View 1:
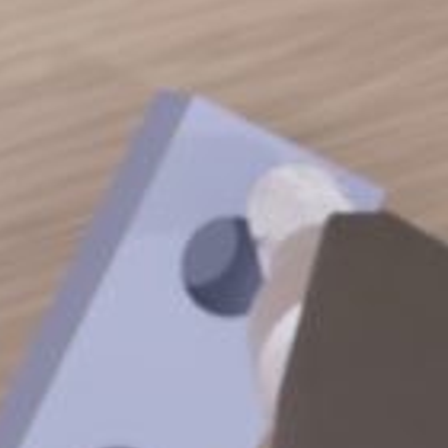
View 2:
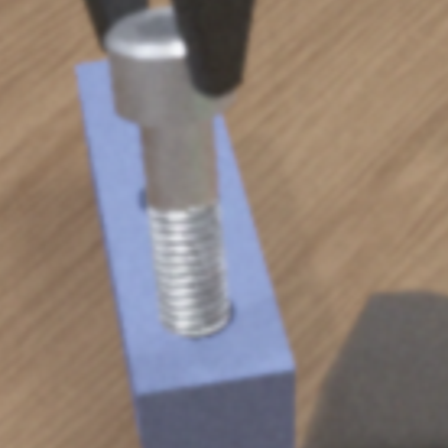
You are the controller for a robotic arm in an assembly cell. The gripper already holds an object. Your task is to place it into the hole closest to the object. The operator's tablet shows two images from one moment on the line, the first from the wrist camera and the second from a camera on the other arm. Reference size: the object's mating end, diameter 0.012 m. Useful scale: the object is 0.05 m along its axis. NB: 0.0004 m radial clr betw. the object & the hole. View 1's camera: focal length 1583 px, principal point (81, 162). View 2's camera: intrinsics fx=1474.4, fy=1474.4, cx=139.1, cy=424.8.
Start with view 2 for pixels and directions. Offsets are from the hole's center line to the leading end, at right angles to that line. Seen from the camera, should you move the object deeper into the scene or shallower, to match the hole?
Deeper
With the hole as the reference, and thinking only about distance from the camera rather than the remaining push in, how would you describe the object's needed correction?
Further from the camera
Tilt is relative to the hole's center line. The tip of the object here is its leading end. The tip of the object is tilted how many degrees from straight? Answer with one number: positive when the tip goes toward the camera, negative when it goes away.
+14.2°
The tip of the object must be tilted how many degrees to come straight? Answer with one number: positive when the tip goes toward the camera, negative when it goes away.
-14.2°
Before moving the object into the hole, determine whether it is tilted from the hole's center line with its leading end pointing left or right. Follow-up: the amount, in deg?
Right, 0.5°
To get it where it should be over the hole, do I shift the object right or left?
right
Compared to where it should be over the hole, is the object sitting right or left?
left
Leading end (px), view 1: (297, 207)
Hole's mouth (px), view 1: (231, 266)
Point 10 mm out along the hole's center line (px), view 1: (249, 279)
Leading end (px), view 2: (194, 319)
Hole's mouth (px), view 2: (198, 312)
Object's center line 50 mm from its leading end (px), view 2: (167, 26)
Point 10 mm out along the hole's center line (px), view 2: (194, 270)
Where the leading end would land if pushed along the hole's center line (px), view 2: (197, 354)
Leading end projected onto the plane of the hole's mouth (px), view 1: (280, 200)
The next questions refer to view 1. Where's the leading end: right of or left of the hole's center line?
Right
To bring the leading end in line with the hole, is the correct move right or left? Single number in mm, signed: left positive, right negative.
6.1
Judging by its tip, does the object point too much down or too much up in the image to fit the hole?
up
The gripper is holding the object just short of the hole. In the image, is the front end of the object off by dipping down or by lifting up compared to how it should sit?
up
